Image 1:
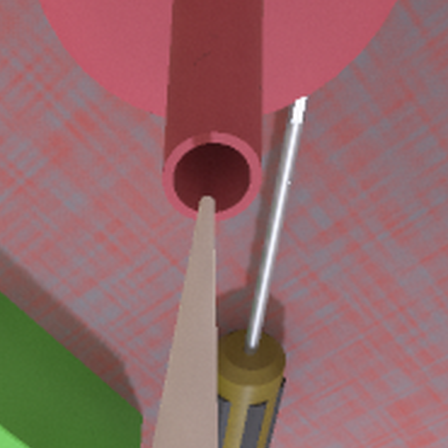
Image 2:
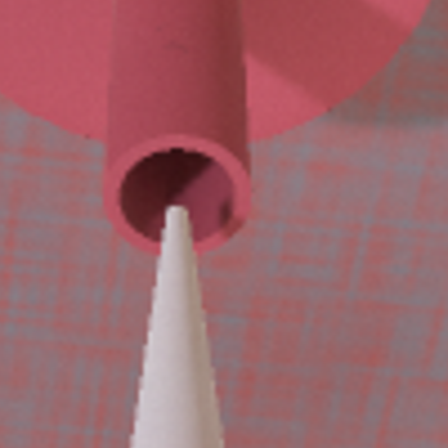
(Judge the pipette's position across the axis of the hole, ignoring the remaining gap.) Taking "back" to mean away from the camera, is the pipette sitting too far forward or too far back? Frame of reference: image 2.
too far forward

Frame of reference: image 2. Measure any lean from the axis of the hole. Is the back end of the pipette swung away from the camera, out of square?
No

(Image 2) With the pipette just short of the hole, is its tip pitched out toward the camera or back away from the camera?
Back away from the camera
